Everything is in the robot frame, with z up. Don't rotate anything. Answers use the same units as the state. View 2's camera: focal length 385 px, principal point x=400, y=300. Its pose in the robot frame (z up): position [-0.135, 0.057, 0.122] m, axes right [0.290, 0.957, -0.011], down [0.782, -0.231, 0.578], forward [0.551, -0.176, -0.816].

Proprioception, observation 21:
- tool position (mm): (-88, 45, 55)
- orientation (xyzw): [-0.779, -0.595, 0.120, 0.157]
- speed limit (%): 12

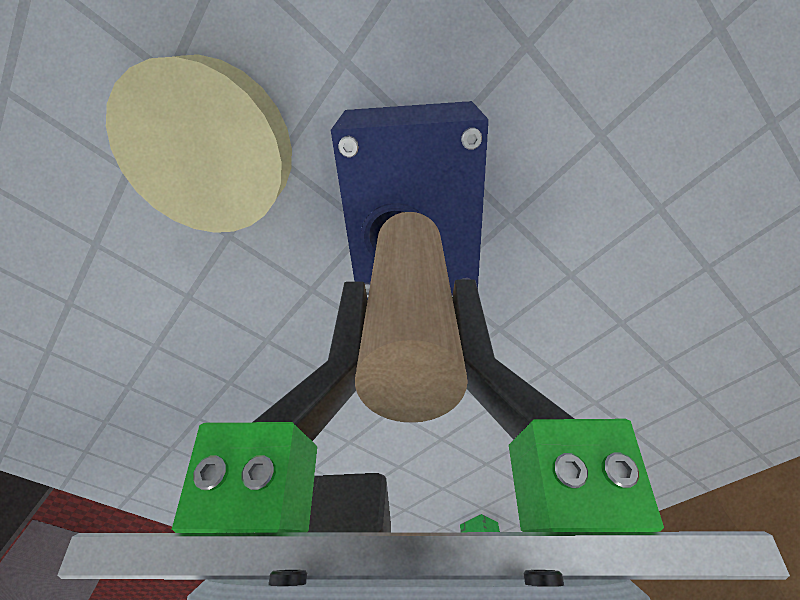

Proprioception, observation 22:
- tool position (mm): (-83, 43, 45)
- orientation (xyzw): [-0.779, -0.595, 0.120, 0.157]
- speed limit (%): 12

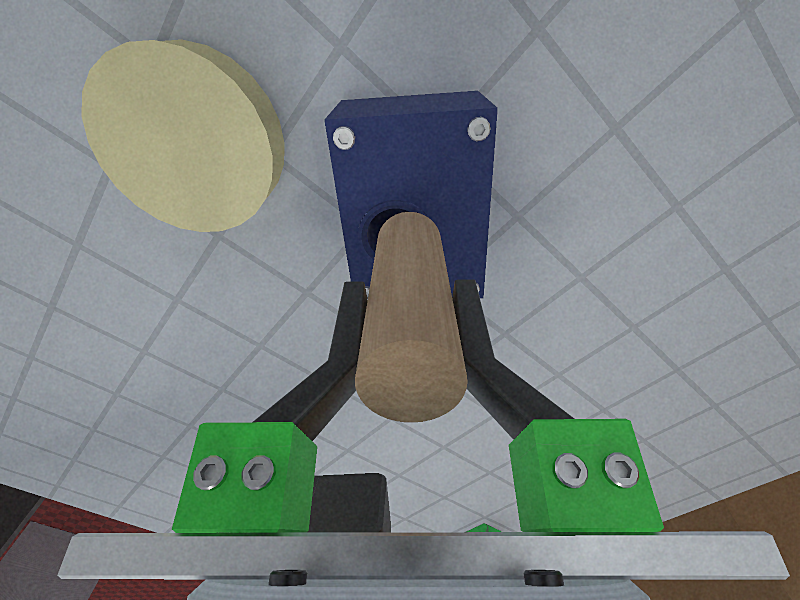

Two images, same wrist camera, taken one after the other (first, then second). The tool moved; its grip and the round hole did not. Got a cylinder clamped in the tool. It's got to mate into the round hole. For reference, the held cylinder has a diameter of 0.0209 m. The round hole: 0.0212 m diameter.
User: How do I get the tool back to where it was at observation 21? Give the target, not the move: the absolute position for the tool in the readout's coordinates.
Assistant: (-88, 45, 55)

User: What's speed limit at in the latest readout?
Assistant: 12%

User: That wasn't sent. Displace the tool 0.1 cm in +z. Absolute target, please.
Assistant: (-83, 43, 46)
